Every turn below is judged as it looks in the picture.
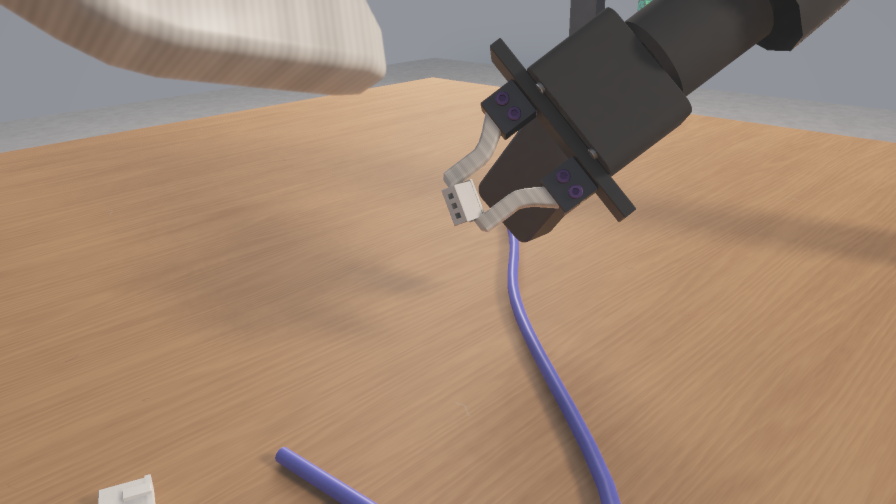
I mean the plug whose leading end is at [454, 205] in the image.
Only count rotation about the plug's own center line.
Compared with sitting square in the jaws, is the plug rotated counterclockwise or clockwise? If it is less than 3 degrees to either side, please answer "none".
Clockwise
